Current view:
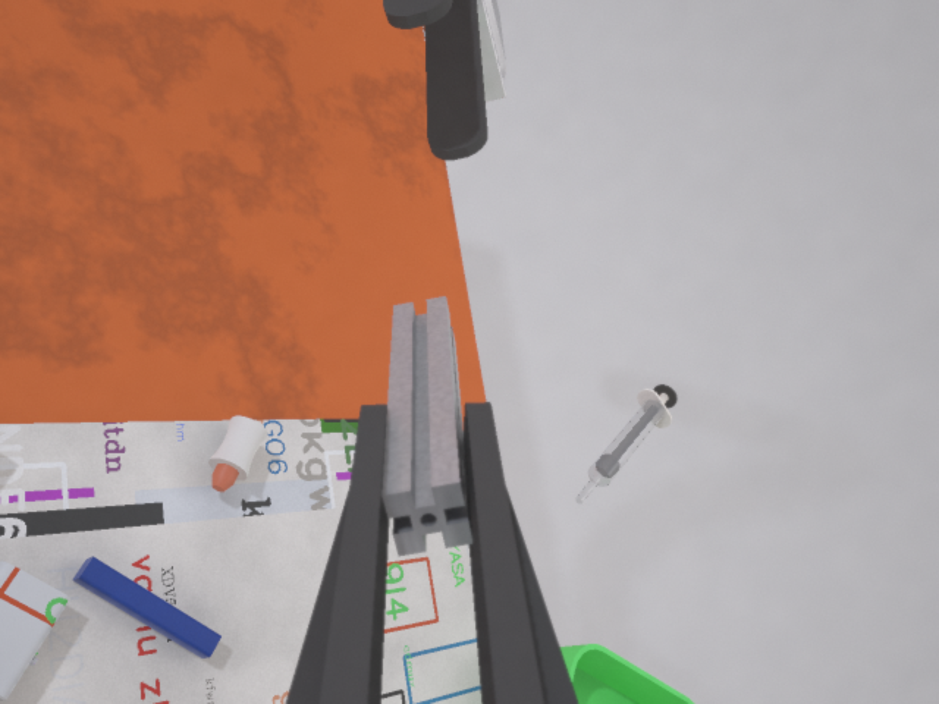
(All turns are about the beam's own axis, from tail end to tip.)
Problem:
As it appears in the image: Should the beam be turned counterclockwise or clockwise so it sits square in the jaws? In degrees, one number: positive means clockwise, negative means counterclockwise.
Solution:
10
